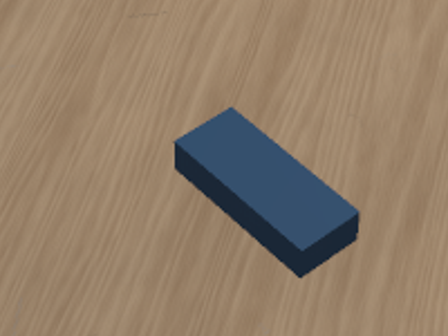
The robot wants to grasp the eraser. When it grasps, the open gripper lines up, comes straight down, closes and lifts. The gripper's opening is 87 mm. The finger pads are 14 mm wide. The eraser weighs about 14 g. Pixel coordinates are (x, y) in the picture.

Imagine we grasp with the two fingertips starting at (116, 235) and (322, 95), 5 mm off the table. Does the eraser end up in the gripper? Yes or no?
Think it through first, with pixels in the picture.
Way in: clear.
The fingers overlap it by 7 mm from their tips.
Width at the pads: 23 mm
Once gripped, the pads press on it head-on.
Weight: about 14 g
Center of mass: (264, 189), 18 mm horizontally from the middle of where it's gripped
The pads can hold that.
Answer: Yes
